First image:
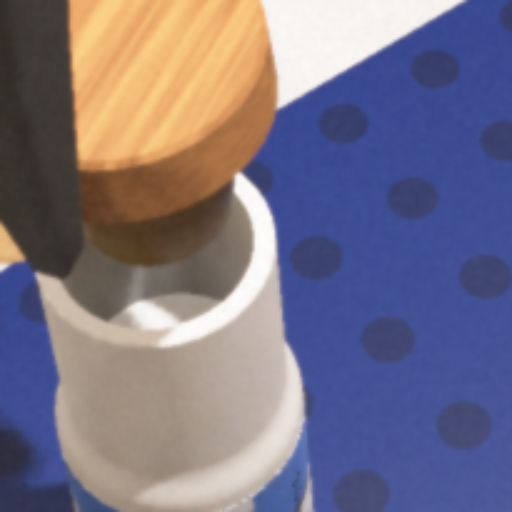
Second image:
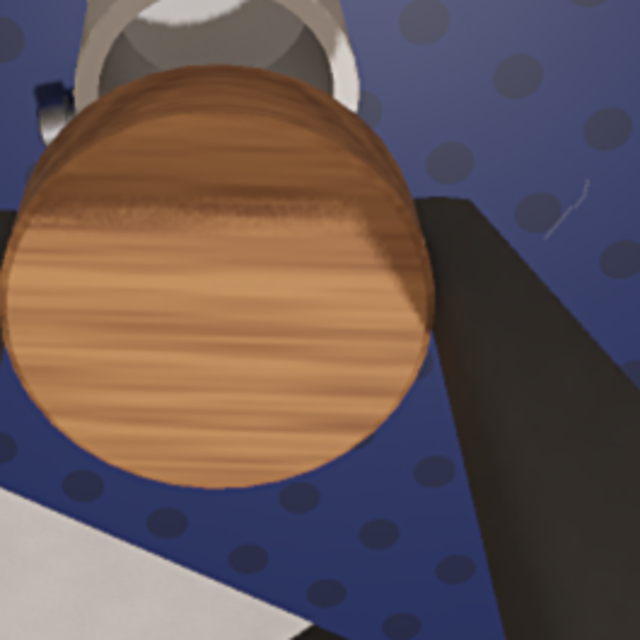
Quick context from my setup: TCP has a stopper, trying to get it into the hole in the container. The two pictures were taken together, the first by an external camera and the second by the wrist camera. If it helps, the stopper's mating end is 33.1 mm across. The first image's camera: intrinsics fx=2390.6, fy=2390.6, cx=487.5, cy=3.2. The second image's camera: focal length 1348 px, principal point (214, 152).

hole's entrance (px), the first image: (155, 244)
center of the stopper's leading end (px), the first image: (157, 203)
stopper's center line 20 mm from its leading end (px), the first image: (137, 128)
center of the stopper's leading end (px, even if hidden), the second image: (218, 153)
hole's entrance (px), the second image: (216, 99)
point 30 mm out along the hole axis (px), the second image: (220, 209)
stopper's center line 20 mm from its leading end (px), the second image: (217, 223)
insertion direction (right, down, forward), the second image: [-0.02, -0.48, 0.88]
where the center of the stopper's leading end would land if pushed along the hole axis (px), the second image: (216, 110)
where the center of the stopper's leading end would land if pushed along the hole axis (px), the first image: (164, 247)

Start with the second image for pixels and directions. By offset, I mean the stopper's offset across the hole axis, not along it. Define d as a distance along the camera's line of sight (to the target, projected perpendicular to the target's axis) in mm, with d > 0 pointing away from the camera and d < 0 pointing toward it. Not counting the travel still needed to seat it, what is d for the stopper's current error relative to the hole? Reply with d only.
1.7

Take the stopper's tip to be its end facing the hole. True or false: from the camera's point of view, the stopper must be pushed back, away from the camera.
False

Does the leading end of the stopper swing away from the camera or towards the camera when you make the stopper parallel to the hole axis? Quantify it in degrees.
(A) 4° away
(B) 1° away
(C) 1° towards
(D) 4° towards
D

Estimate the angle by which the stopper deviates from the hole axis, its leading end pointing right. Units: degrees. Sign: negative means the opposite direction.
1
